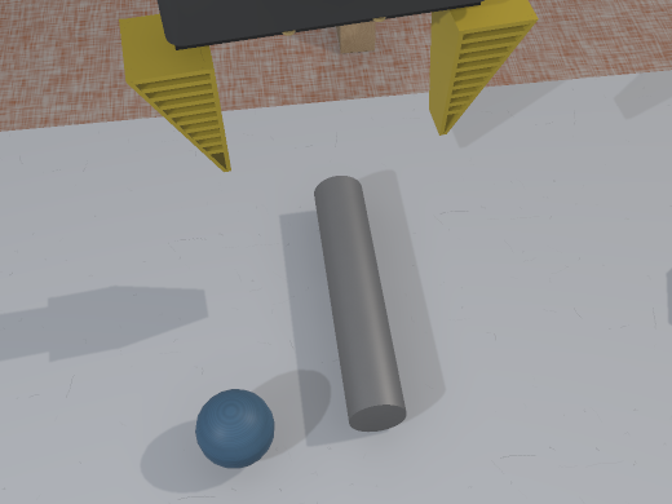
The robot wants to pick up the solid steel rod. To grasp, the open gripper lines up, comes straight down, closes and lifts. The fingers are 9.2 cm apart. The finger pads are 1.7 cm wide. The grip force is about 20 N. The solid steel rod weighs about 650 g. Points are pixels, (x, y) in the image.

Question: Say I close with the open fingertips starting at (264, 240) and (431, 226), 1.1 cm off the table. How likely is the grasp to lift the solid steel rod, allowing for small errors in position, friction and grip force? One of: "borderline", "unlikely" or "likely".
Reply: borderline
